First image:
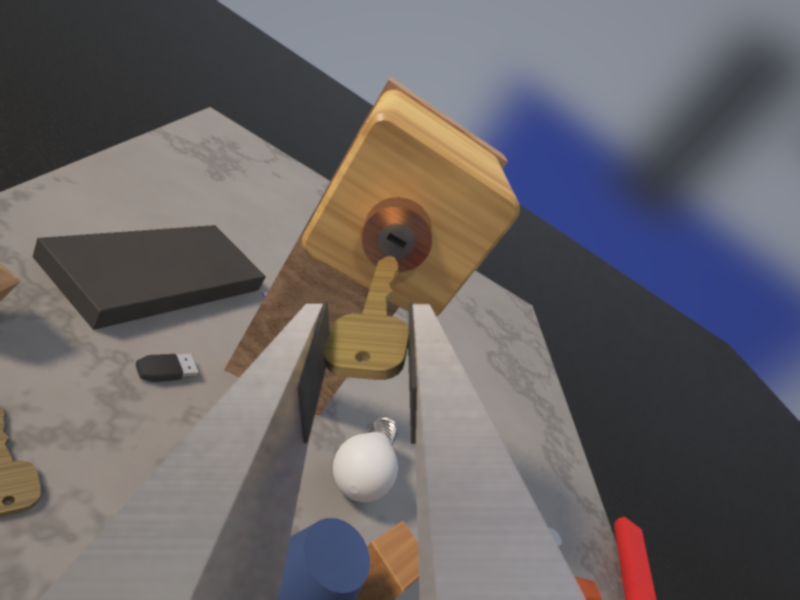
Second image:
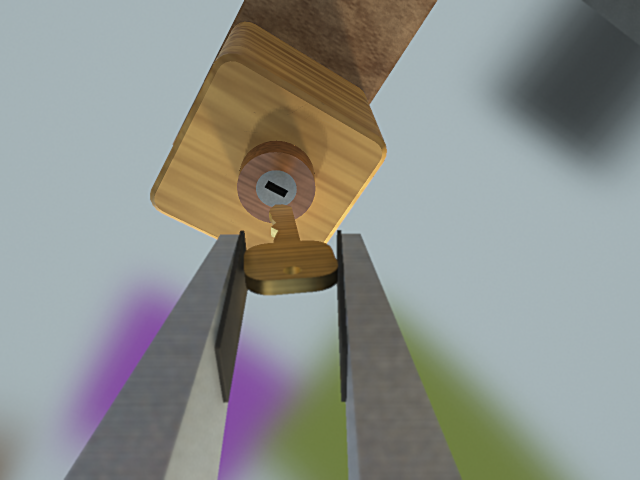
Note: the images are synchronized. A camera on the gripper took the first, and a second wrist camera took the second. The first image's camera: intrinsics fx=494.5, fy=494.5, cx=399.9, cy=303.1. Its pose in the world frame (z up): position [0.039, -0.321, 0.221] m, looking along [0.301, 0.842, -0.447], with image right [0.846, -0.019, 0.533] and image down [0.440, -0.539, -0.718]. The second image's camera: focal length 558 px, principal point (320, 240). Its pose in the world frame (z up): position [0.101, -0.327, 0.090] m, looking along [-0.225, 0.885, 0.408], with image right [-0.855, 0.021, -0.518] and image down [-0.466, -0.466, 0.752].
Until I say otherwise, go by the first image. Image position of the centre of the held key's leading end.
(390, 259)

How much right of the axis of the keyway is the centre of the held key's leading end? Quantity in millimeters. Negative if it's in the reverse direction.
-1

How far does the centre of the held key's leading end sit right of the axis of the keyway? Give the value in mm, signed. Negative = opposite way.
-1

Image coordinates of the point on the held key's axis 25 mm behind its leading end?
(378, 306)

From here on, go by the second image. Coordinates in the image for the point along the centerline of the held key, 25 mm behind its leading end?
(285, 239)

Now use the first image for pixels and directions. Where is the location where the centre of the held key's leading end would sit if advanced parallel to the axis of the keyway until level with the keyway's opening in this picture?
(393, 242)

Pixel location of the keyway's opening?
(396, 240)

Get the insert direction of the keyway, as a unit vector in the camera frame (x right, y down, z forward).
[0.04, -0.50, 0.86]

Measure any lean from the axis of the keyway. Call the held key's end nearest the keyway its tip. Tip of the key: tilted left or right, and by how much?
Right by 4.1°

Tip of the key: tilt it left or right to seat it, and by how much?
Left by 4.1°

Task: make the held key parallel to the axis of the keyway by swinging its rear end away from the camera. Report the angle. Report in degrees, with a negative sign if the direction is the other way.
-8.4

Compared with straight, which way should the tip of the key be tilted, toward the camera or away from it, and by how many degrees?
Away from the camera, 8.4°

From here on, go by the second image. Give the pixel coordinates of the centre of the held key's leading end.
(279, 208)

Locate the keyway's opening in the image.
(276, 189)

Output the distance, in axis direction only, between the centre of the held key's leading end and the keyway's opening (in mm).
15

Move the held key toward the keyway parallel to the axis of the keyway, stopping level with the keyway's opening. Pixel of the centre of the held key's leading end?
(280, 187)

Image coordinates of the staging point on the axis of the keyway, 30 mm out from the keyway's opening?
(273, 234)

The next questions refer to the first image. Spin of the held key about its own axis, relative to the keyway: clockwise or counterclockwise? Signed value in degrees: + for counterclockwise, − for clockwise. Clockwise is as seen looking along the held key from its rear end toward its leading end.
31.9

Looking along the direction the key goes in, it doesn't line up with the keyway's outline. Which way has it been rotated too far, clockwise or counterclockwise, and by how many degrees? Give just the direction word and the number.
counterclockwise 31.9
